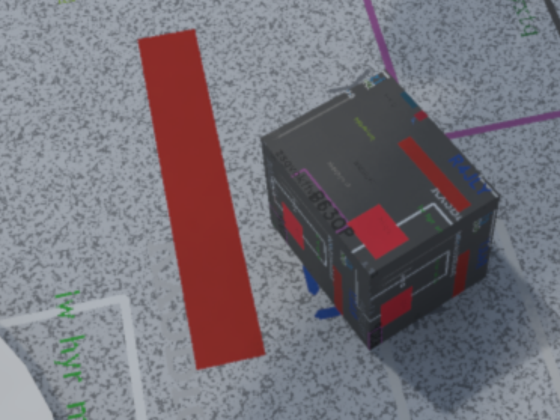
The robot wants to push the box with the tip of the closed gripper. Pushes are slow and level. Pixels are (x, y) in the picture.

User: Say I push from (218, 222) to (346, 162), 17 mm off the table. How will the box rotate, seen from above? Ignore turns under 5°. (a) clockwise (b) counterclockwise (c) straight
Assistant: a
